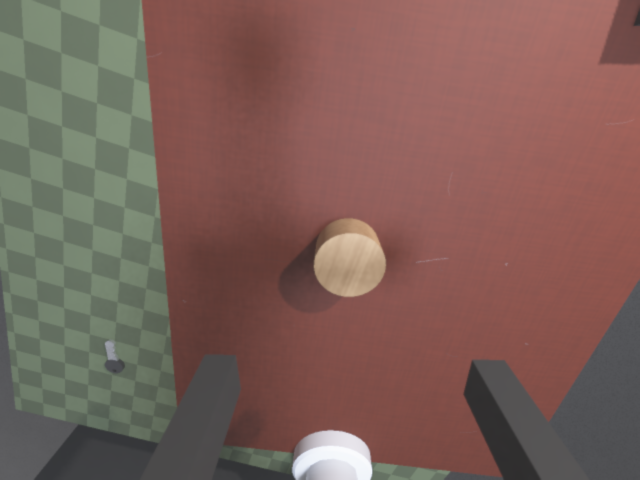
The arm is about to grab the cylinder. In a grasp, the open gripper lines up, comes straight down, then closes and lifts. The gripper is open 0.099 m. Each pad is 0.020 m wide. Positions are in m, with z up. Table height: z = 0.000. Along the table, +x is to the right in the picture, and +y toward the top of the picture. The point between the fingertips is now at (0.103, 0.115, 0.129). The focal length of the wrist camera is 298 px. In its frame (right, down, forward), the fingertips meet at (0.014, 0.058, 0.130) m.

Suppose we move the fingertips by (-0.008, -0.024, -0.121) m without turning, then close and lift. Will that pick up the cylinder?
No
